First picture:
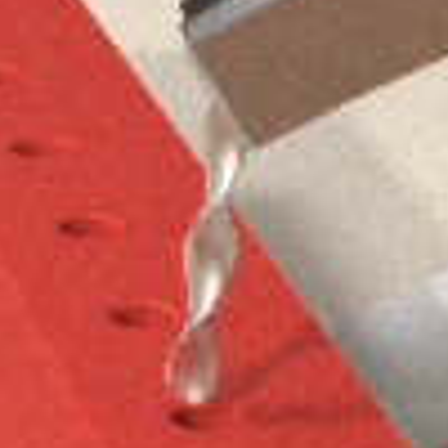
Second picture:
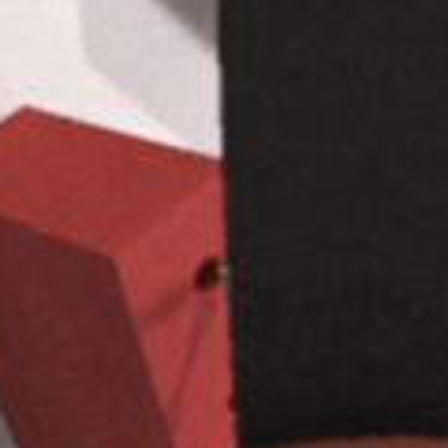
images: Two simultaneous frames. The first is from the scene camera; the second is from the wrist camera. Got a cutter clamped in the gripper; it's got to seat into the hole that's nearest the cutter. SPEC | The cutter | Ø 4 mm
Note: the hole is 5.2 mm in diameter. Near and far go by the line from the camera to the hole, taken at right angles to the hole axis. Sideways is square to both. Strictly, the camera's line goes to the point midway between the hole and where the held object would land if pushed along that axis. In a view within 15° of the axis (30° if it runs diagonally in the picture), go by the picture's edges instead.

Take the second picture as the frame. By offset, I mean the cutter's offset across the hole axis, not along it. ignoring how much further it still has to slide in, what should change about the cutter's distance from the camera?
make it closer
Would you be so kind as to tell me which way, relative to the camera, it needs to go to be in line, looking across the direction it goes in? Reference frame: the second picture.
Toward the camera
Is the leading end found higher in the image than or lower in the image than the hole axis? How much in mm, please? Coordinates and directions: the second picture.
1 mm higher
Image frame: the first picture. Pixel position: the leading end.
(187, 395)
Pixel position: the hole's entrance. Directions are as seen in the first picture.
(206, 415)
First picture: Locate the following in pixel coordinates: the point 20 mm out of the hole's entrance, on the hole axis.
(211, 174)
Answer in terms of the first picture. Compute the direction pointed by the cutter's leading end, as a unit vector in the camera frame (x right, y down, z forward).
[-0.16, 0.93, 0.33]
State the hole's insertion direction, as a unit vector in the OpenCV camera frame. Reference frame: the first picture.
[-0.04, 0.94, 0.34]
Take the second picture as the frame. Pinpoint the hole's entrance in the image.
(208, 278)
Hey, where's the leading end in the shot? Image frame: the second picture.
(228, 274)
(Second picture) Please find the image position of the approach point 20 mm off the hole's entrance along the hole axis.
(337, 320)
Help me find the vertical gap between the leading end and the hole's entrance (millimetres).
2
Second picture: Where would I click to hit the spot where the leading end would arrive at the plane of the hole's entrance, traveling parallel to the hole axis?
(216, 270)
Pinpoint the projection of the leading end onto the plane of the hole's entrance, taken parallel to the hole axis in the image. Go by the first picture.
(187, 418)
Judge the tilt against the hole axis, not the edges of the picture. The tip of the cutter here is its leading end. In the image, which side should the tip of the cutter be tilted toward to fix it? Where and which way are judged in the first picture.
Right
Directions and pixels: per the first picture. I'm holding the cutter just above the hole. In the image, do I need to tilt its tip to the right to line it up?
Yes
